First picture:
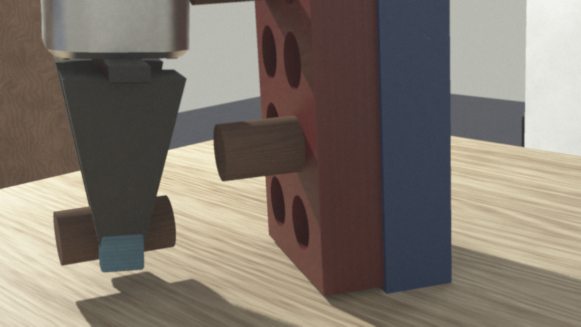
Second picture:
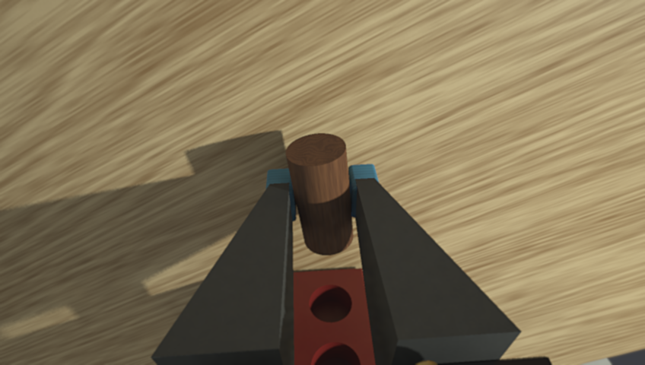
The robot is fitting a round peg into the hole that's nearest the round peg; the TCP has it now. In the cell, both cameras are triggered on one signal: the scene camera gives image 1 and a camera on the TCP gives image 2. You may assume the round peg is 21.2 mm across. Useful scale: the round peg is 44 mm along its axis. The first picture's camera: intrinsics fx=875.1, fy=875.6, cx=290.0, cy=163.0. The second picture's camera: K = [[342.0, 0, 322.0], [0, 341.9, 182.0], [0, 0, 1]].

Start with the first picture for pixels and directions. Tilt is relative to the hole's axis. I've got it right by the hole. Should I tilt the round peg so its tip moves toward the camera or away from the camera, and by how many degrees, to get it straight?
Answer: Tip toward the camera, 5°

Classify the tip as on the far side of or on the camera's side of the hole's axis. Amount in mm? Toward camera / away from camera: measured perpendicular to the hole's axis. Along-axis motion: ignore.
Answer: 1 mm to the far side
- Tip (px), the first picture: [169, 220]
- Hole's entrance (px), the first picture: [277, 201]
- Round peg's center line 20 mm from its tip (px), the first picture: [119, 228]
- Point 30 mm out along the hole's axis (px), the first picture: [207, 211]
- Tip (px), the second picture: [328, 236]
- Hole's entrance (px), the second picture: [330, 302]
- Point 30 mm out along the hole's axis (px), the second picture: [329, 263]
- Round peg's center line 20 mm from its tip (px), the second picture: [323, 200]
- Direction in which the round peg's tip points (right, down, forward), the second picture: [0.11, 0.79, 0.61]
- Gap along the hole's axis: 46 mm
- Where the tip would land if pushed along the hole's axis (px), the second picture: [330, 299]
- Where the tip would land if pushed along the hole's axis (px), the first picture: [277, 205]
